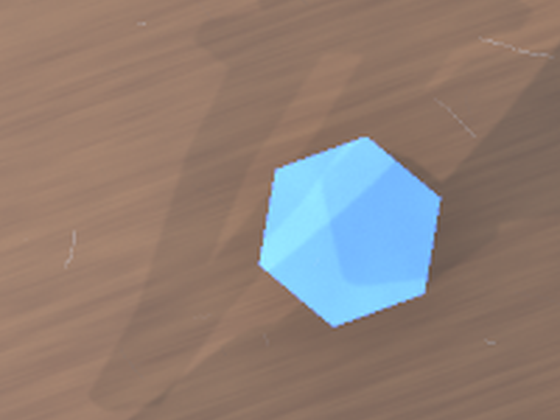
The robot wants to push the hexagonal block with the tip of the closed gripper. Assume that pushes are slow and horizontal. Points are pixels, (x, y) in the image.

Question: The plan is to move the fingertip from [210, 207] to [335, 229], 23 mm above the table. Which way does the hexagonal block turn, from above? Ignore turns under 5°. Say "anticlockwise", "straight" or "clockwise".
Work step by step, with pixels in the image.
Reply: In the image, it goes mostly right.
The center of mass is at [348, 231].
The push's line passes through the center of mass.
Pushing right, through the center of mass, slides it with almost no turn.
Answer: straight
